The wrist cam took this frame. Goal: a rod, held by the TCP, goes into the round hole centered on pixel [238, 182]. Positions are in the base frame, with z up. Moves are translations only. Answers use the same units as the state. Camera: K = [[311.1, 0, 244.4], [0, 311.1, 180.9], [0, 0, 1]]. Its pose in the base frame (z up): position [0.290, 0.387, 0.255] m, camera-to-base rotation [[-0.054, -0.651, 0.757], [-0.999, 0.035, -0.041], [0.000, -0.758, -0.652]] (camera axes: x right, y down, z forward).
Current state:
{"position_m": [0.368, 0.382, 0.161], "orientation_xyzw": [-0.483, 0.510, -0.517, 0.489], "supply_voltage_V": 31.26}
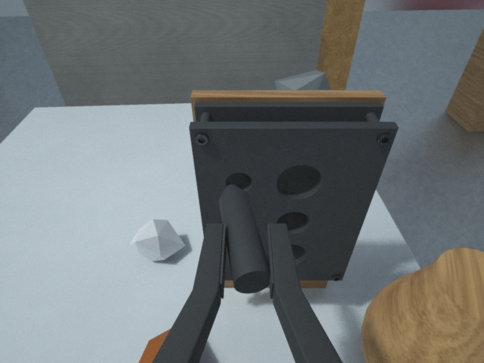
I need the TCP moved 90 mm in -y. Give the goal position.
[0.368, 0.292, 0.161]
